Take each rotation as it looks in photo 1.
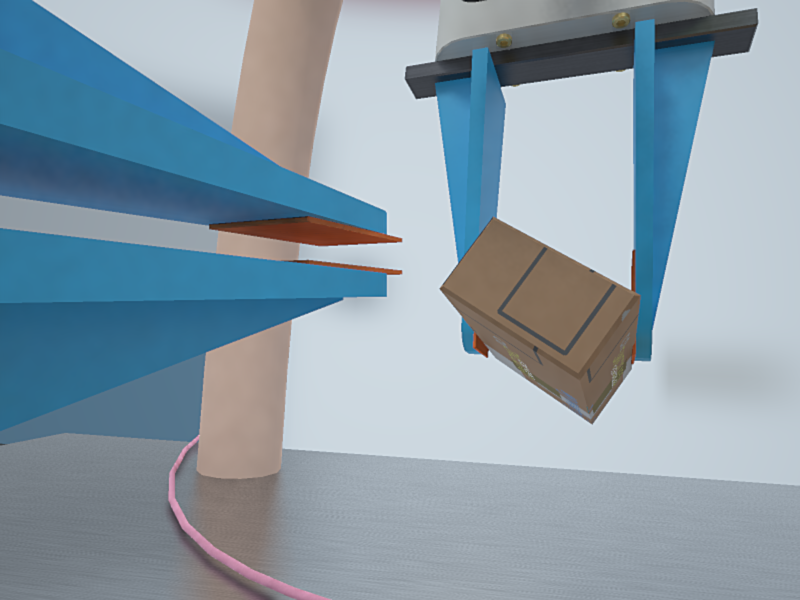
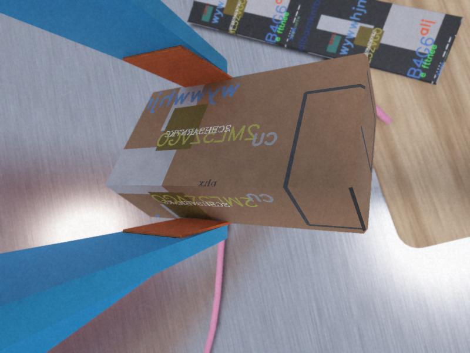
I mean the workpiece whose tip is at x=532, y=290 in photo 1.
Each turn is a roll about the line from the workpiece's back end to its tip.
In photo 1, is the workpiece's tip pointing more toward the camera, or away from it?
Toward
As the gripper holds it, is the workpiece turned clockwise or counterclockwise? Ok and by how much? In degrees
Clockwise, 31.9 degrees
